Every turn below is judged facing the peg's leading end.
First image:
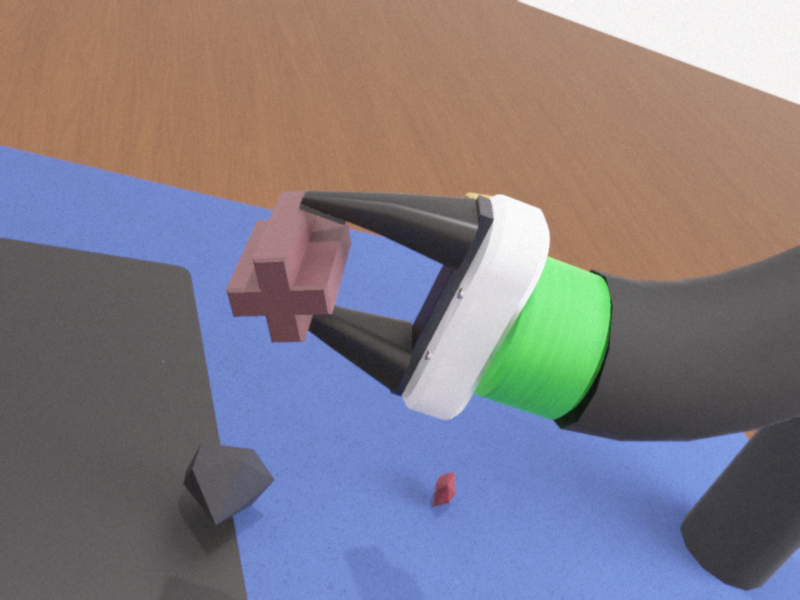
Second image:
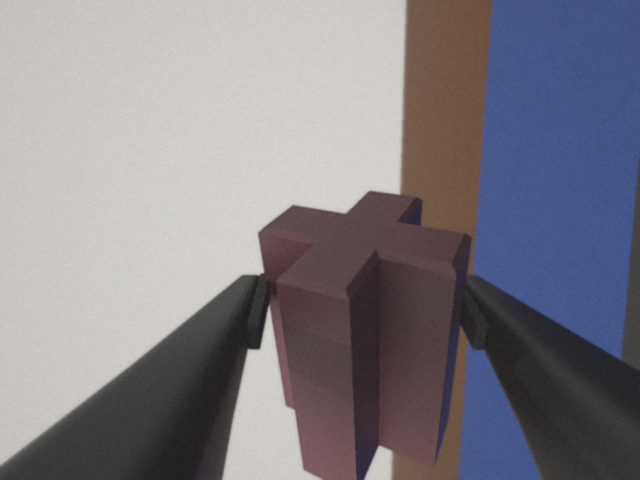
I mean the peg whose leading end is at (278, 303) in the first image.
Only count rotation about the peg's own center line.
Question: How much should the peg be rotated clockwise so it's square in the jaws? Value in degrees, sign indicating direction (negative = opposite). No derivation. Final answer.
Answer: +28
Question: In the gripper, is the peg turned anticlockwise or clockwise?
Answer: Anticlockwise
